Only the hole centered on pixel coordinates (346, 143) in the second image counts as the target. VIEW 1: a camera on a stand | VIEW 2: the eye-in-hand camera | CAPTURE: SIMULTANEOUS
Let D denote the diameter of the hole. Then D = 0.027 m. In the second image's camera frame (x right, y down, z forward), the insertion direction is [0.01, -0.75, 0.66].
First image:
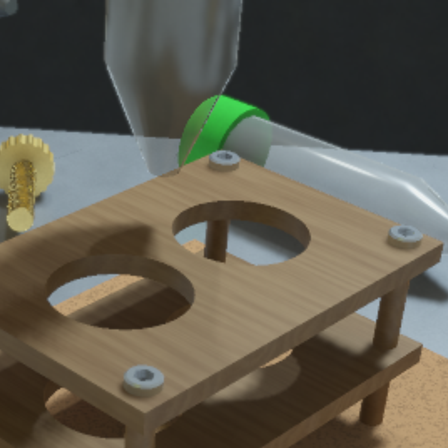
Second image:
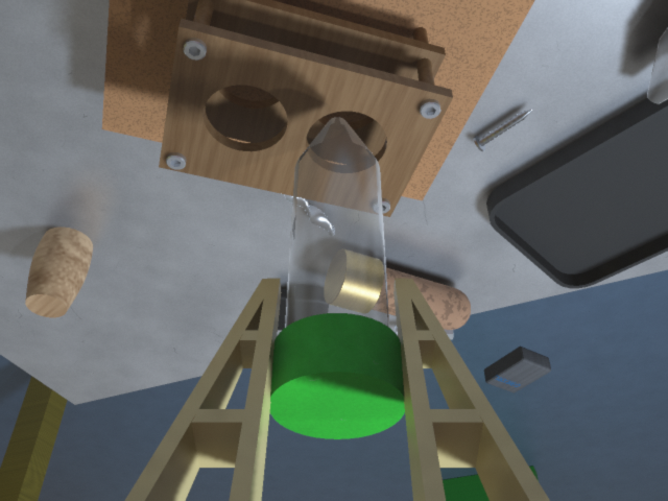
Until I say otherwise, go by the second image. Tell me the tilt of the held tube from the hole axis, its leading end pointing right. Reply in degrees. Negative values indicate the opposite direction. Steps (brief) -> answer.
Leading end at (337, 125)
50 mm back along its center line: (337, 248)
If it were straight, that would be at (336, 249)
The difference has a component of 1.1 px right
At about 3.9 px/mm, that's 1.1 / 3.9 = 0.3 mm
Its back end leans asin(0.3 / 50) = 0° that way
Answer: 0
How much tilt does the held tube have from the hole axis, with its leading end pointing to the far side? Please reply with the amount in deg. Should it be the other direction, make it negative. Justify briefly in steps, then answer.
If it were straight, the held tube would be seen about 39° from end-on
It's seen about 38° from end-on
Its back end leans 39 - 38 = 1° to the near side, so its leading end points to the far side
Answer: 1
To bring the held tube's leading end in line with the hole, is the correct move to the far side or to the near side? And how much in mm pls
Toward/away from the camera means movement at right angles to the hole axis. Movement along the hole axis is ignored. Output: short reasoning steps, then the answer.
The second image: leading end at (337, 125), hole at (346, 143)
The first image: leading end at (163, 170), hole at (241, 231)
Let g be the gap along the axis, d the offset away from the second image's camera, and s the offset to the right in the second image
s ≈ -2.9 mm
In the second image it looks -5.6 mm out along the axis: 0.65 g + 0.76 d + 0.01 s = -5.6
In the first image it looks 10.3 mm out along the axis: 0.89 g - 0.15 d + 0.43 s = 10.3
Solving: g = 10.3 mm, d = -16.1 mm
Answer: far side, 16.1 mm
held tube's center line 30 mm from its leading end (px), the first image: (172, 16)
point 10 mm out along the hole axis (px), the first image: (246, 184)
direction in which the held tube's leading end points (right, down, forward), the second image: [0.00, -0.74, 0.67]
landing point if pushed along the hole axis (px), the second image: (337, 104)
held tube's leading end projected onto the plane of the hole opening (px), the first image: (160, 217)
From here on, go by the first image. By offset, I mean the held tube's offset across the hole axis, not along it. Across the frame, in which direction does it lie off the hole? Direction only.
left
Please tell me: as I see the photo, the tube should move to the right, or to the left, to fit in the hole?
To the right
